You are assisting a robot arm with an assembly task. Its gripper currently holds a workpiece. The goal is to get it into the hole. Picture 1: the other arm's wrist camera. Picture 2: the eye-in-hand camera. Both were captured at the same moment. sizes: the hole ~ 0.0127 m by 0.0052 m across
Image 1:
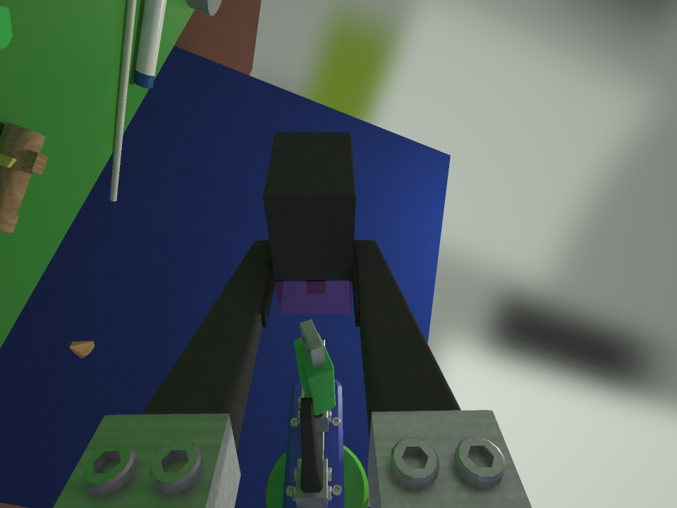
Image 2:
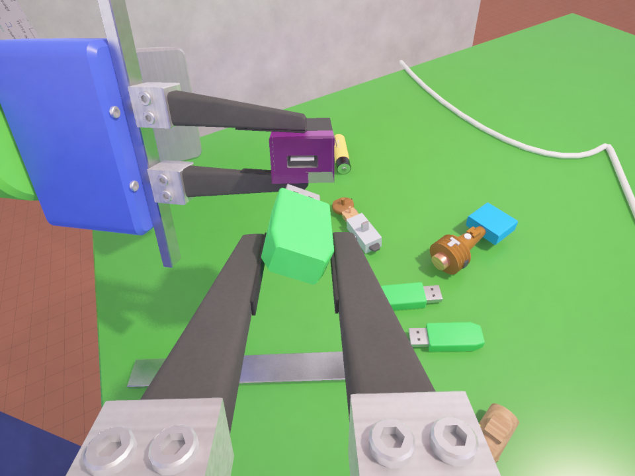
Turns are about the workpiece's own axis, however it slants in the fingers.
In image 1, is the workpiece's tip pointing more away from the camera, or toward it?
Toward
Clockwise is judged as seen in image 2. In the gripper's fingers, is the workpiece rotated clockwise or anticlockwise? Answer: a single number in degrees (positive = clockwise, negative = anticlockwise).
21
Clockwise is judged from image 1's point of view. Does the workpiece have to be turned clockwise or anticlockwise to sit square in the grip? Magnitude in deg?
Clockwise, 21°
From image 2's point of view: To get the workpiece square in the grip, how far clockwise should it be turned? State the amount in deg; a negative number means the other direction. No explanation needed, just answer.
-21
